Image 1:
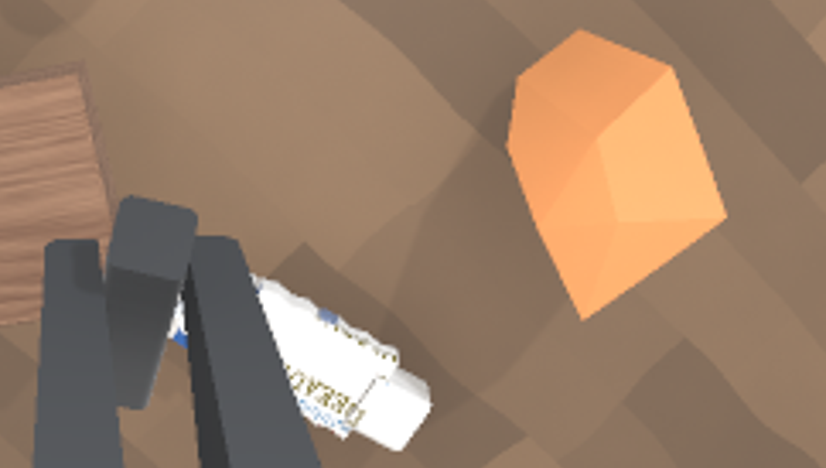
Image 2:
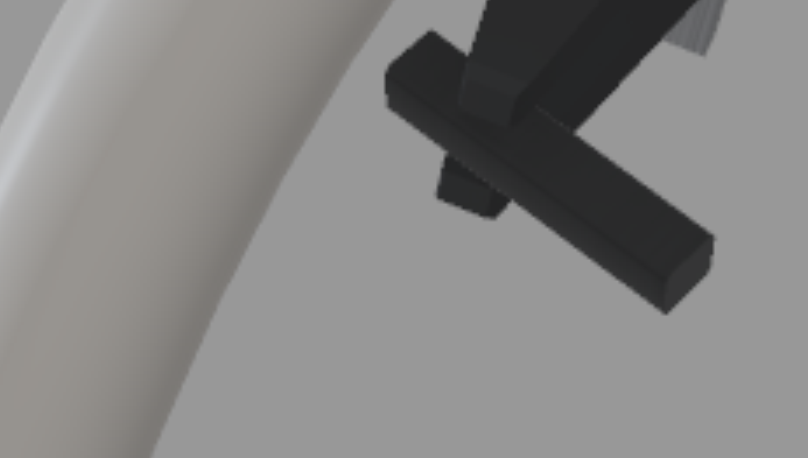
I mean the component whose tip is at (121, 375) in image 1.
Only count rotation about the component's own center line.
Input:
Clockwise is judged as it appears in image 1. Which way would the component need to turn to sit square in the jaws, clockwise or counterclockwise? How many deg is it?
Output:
counterclockwise, 16 deg
